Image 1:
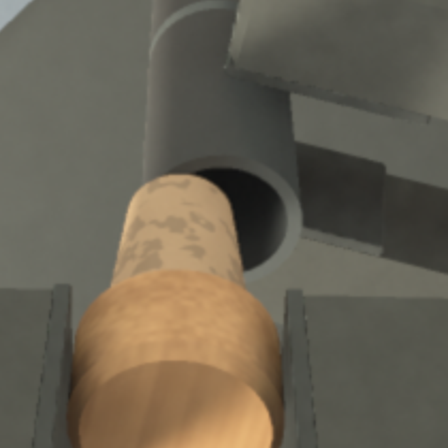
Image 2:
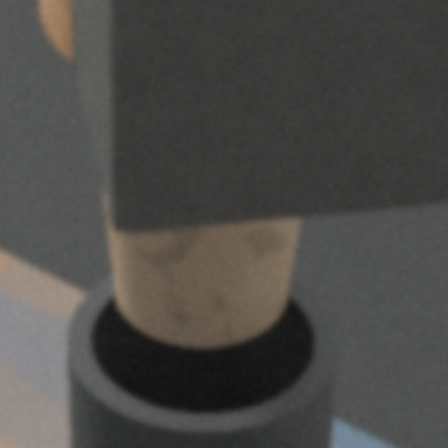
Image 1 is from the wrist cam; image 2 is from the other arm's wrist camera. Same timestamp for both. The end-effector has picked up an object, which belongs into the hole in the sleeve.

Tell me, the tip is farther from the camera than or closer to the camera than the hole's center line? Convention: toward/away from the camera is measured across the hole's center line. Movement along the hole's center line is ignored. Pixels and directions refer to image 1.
closer

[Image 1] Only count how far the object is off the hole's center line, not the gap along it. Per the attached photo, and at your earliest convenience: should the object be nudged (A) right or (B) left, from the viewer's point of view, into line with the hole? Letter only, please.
A

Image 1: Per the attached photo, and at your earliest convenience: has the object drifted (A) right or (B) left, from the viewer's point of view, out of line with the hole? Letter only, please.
B

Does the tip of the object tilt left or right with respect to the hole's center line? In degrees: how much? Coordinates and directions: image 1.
0.0°
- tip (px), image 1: x=179, y=217
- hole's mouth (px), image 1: x=220, y=222
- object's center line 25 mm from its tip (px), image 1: x=175, y=424
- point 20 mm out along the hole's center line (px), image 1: x=224, y=382
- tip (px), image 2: x=201, y=291
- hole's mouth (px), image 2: x=202, y=338
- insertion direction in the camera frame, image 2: [-0.01, 0.80, 0.60]
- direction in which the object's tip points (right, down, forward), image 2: [-0.01, 0.80, 0.60]
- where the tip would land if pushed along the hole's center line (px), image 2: x=201, y=293
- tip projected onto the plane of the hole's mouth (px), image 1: x=179, y=216
